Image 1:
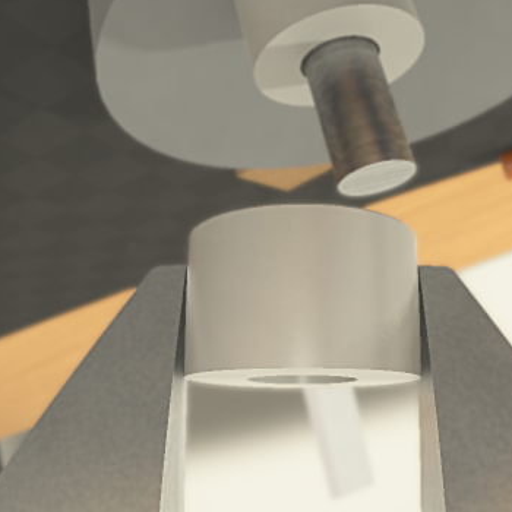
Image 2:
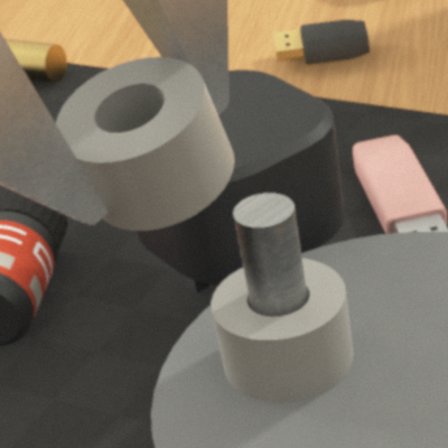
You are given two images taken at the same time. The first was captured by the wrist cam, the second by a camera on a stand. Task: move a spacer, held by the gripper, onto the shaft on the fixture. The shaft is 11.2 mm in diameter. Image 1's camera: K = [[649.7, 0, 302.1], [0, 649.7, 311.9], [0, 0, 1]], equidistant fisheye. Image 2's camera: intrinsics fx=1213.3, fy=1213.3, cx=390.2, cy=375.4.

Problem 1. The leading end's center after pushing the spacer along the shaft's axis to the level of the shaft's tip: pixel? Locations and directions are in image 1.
(283, 167)
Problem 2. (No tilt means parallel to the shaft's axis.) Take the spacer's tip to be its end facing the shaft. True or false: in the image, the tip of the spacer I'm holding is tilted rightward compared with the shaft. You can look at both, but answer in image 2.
True
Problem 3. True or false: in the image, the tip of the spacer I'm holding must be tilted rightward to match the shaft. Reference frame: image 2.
False
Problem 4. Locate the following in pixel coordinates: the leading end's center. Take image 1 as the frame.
(302, 241)
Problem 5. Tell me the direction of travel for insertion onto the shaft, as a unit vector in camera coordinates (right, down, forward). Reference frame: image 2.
[0.07, 0.75, 0.66]
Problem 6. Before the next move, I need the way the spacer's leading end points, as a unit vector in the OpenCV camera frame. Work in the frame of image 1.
[0.00, -0.98, 0.19]
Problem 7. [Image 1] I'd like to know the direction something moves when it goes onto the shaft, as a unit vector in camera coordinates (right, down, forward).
[-0.23, -0.95, 0.20]
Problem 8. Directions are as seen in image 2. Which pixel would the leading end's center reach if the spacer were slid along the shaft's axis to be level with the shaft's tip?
(174, 223)
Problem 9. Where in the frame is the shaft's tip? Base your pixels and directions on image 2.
(263, 210)
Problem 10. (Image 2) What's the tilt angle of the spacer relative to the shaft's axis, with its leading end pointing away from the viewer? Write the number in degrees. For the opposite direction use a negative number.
+8.6
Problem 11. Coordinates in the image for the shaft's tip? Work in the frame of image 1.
(377, 178)
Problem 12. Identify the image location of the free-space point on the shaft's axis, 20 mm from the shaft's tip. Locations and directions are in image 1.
(417, 318)
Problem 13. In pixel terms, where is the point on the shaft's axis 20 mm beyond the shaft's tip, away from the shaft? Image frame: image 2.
(247, 112)
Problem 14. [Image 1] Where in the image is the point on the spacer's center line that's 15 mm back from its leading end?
(302, 371)
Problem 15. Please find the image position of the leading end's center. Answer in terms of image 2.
(163, 177)
